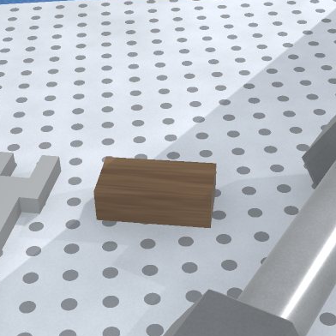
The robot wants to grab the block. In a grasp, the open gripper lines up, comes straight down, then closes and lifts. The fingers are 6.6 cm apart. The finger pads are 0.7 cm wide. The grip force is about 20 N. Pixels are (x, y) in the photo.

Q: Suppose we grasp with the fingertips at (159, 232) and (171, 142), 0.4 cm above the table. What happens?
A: It's held firmly, and lifts cleanly.
